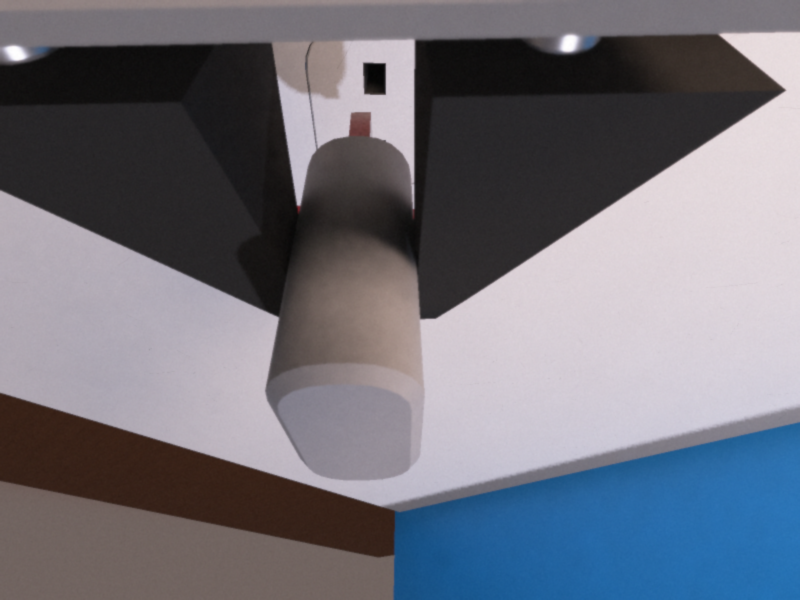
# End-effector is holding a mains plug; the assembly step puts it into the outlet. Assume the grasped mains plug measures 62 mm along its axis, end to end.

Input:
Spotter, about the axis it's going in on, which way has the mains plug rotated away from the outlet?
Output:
Counterclockwise
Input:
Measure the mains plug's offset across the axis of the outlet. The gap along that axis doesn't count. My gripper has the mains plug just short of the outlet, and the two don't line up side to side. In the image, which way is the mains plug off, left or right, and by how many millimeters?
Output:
Left, 1.0 mm
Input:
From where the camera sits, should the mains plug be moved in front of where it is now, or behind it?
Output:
behind
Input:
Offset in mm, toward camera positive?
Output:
6.5 mm
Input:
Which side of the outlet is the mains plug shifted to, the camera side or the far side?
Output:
The camera side, 6.5 mm.
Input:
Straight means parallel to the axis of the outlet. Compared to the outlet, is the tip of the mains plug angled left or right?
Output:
Left.
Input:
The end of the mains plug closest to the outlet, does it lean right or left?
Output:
It leans left.
